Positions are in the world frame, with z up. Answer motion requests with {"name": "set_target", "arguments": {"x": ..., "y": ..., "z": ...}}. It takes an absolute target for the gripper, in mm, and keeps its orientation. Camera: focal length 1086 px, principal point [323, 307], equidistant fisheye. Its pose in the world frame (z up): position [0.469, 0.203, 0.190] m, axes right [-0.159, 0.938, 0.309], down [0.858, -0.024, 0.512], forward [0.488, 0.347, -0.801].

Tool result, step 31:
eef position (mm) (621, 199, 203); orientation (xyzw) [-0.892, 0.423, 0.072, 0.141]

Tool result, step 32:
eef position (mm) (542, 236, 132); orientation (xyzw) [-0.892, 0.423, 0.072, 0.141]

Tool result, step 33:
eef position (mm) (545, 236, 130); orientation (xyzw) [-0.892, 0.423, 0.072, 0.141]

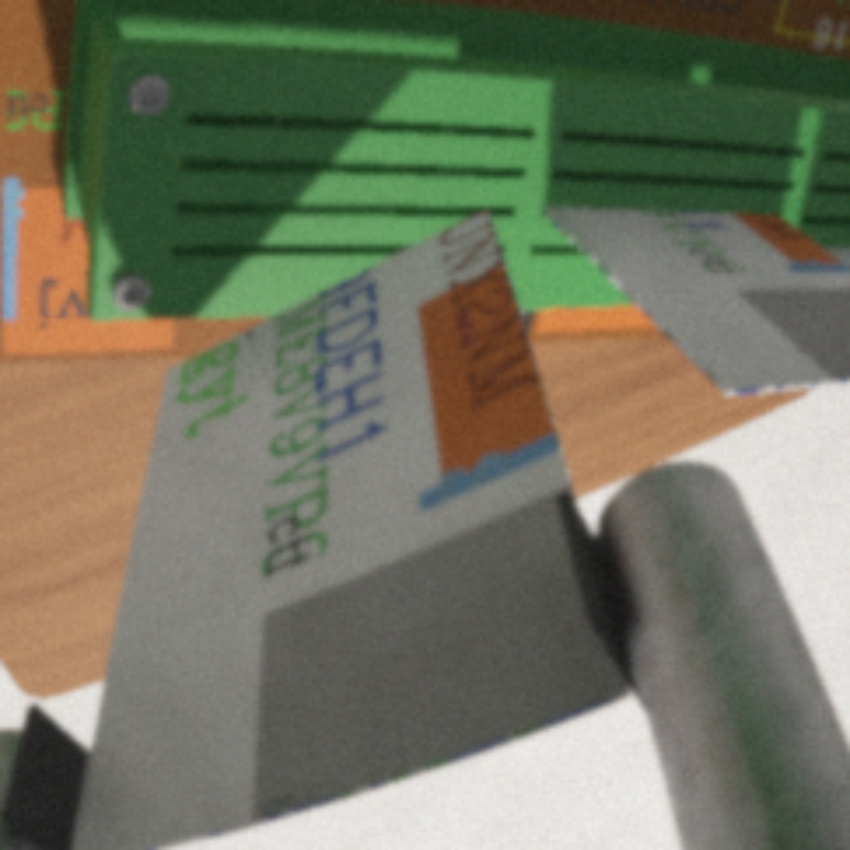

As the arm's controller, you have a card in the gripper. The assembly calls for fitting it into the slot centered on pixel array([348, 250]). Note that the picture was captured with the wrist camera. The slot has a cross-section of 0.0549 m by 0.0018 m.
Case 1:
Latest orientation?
[-0.892, 0.423, 0.072, 0.141]

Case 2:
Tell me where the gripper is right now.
(545, 236, 130)

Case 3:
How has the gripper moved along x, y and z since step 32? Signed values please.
(3, 0, -2)
